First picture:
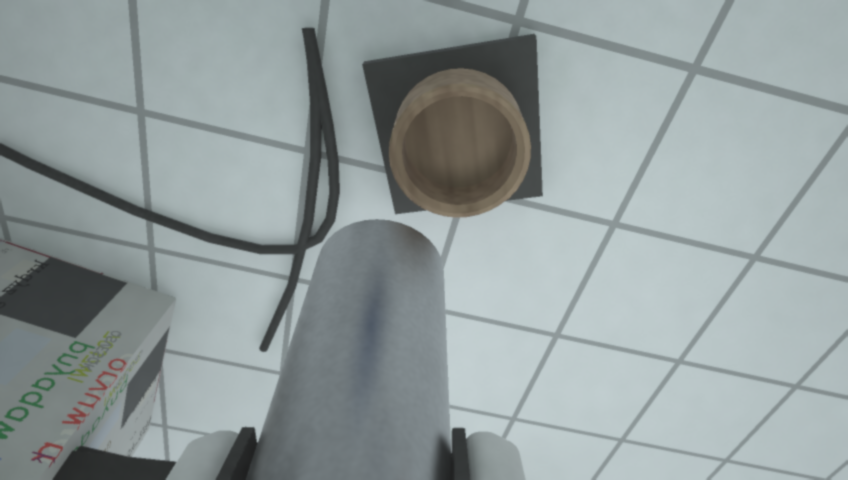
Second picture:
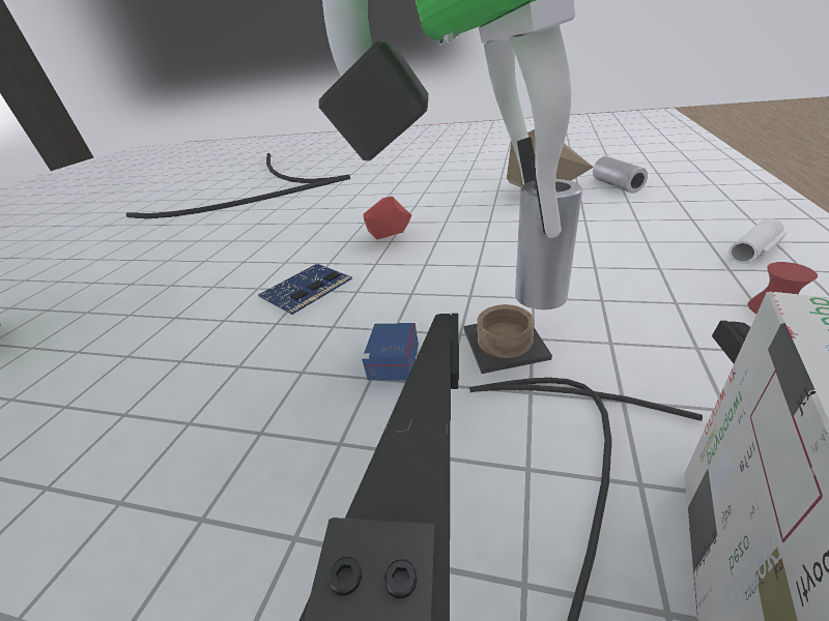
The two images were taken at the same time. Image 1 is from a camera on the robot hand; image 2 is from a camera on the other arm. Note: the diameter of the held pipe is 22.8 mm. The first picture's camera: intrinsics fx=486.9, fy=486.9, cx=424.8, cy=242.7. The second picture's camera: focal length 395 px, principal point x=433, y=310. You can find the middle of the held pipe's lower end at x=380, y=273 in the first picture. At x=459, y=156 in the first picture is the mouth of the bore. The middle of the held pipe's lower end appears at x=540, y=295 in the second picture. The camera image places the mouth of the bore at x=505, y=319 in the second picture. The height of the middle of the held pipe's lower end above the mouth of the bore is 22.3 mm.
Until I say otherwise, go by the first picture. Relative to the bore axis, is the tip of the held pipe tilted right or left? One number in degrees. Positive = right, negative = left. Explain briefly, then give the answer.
Tip at x=380, y=273
30 mm back along its center line: x=361, y=415
If it were straight, that would be at x=352, y=409
The difference has a component of 9.1 px right
At about 7.81 px/mm, that's 9.1 / 7.81 = 1.2 mm
Its back end leans asin(1.2 / 30) = 2° that way, so its tip points left
So: -2

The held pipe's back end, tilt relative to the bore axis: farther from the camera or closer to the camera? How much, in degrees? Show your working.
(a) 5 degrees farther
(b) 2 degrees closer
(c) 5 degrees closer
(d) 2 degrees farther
If it were straight, the held pipe would be seen about 36° from end-on
It's seen about 38° from end-on
Its back end leans 38 - 36 = 2° farther from the camera, so its tip points closer to the camera
So: d

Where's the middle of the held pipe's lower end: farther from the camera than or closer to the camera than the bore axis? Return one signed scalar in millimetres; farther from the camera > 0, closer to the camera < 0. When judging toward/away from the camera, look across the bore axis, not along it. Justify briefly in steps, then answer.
The first picture: tip at x=380, y=273, bore at x=459, y=156
The second picture: tip at x=540, y=295, bore at x=505, y=319
Let g be the gap along the axis, d the offset away from the first picture's camera, and s the offset to the right in the first picture
s ≈ -12.7 mm
In the first picture it looks 19.9 mm out along the axis: 0.37 g + 0.91 d + 0.16 s = 19.9
In the second picture it looks 10.9 mm out along the axis: 0.8 g + 0.04 d + 0.6 s = 10.9
Solving: g = 22.4 mm, d = 15.0 mm
So: 15.0
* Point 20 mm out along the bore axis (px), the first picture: x=461, y=201
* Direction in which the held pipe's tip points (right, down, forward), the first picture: [0.01, -0.56, 0.83]
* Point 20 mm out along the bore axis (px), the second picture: x=505, y=286
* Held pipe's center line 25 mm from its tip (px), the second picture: x=545, y=244
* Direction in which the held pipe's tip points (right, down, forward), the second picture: [0.07, 0.84, 0.55]
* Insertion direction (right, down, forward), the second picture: [0.10, 0.81, 0.57]
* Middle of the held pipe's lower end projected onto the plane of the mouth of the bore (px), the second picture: x=538, y=334
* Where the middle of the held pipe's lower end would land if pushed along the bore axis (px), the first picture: x=392, y=214

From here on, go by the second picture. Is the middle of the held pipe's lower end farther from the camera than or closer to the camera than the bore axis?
Closer
